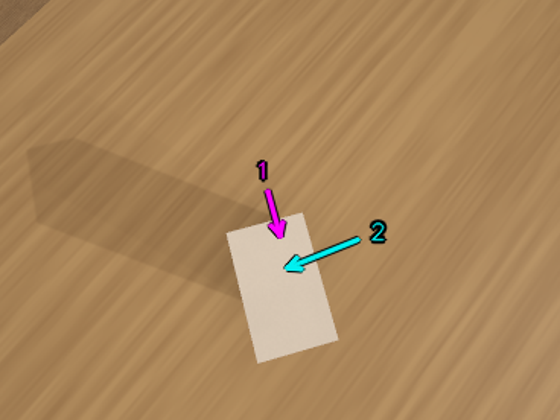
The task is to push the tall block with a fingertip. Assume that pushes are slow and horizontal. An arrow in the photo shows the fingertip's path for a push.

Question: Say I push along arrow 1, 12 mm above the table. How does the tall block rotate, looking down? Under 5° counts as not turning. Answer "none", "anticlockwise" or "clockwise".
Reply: clockwise
